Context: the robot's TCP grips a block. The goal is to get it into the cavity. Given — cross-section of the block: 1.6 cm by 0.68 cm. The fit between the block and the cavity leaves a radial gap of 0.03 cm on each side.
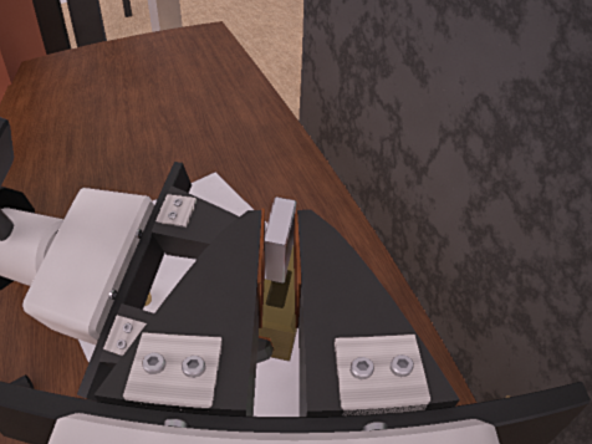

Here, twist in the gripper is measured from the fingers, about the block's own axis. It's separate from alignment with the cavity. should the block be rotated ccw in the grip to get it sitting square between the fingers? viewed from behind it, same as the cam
yes
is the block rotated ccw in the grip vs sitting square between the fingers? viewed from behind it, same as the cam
no
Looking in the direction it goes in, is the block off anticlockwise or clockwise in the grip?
clockwise
